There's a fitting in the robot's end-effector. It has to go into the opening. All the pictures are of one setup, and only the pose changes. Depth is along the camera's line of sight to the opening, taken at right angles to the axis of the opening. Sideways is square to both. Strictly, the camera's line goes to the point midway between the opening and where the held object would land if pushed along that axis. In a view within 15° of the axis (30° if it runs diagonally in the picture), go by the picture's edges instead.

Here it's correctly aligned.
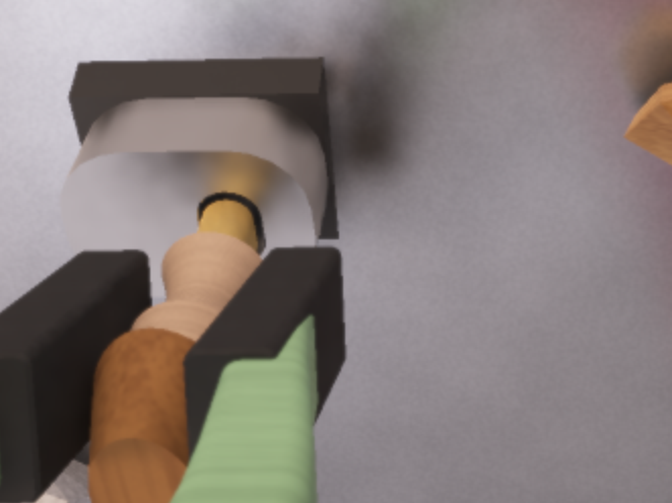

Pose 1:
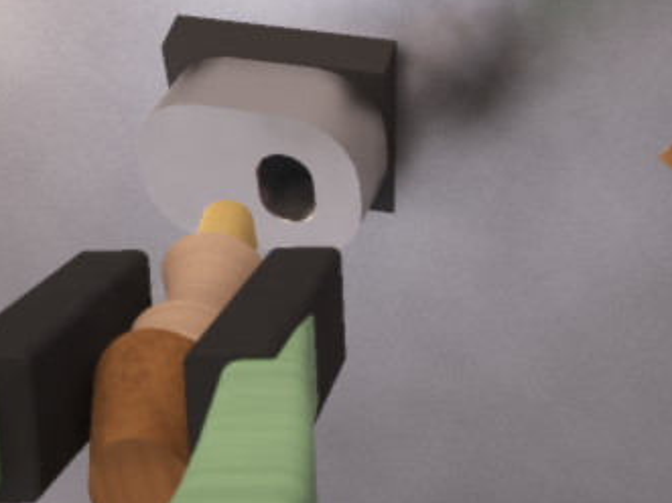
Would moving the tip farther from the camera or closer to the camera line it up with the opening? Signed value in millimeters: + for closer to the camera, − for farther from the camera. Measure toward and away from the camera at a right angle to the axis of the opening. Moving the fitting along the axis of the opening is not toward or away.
-1.4
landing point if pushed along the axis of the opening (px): (267, 171)

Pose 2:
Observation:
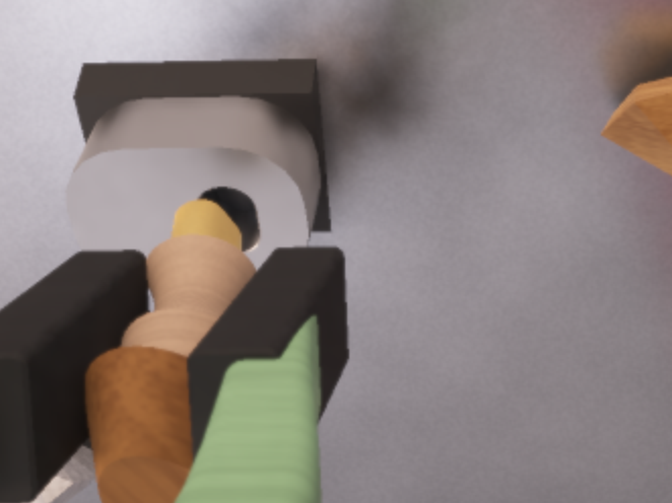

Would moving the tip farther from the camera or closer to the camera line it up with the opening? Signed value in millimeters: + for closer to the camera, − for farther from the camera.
-6.1
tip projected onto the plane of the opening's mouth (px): (221, 187)

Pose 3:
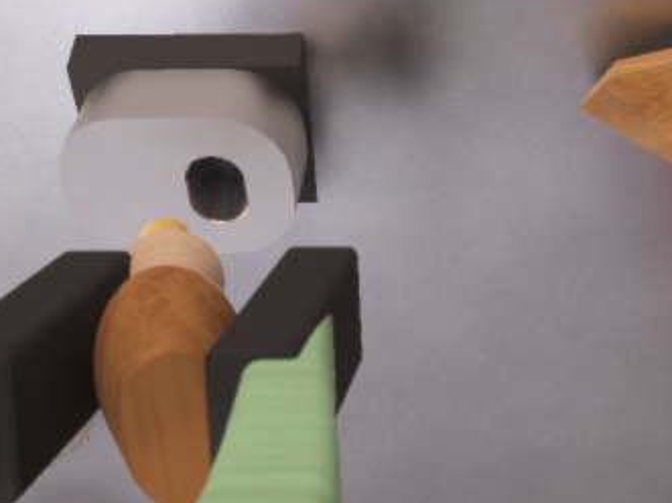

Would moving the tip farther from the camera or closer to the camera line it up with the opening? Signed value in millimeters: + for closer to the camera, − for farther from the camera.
-0.6
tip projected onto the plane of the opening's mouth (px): (192, 179)

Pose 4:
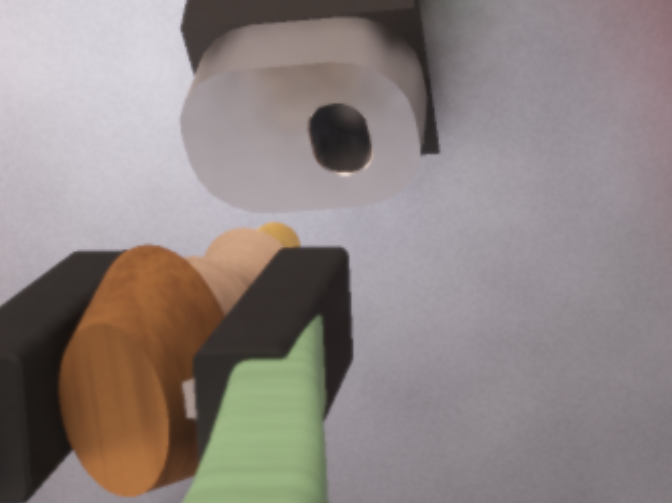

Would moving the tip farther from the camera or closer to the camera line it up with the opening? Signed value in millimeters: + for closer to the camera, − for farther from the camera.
10.9
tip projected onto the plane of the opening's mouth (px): (298, 188)

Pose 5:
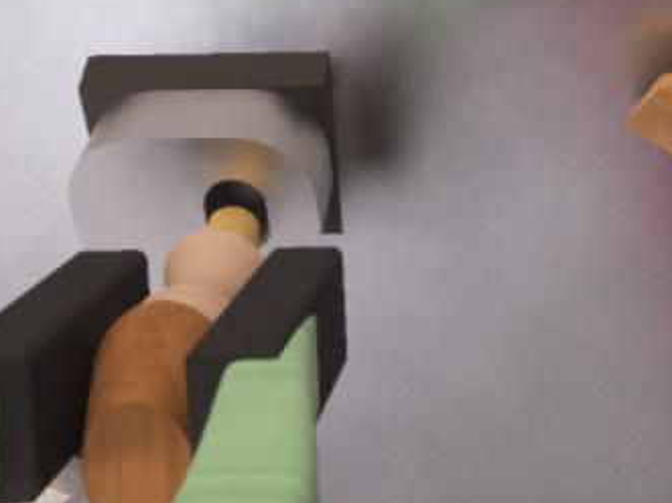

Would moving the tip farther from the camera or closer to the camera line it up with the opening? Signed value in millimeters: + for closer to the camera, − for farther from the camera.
1.5
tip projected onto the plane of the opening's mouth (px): (238, 226)

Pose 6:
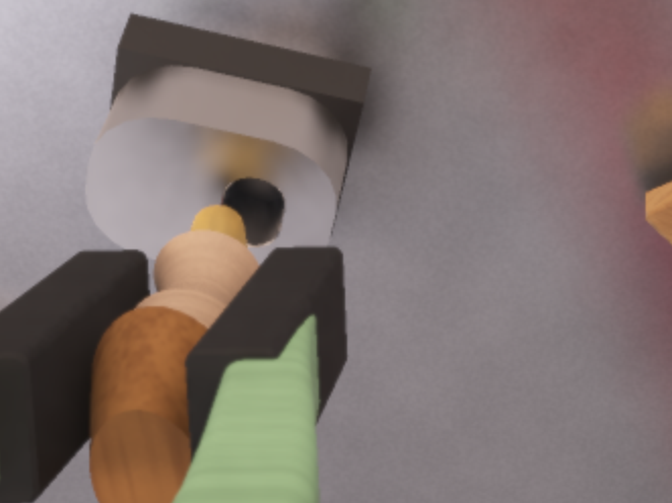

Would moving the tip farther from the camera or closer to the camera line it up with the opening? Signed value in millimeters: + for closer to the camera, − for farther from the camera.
1.8
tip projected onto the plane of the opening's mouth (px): (227, 216)

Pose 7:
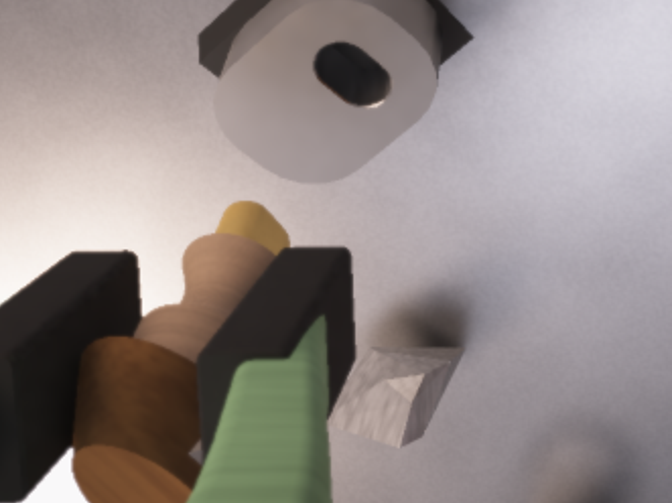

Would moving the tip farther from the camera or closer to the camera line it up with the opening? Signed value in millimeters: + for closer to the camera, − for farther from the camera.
12.8
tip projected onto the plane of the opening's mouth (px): (286, 127)
